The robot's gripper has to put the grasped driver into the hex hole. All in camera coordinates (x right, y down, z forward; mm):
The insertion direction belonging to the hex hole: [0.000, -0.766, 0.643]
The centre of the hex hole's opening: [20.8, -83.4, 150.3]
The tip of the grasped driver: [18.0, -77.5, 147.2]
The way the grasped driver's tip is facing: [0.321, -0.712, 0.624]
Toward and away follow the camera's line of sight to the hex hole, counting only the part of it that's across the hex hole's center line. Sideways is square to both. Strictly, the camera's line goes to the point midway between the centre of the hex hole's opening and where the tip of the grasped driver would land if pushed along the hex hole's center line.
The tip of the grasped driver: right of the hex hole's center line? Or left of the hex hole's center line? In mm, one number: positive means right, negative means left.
-3.2

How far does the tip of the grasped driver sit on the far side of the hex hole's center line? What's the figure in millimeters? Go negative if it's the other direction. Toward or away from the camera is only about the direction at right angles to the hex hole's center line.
+0.5

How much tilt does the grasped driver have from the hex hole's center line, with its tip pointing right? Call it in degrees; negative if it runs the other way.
+18

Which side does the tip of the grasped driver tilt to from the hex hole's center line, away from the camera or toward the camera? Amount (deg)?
7 deg away
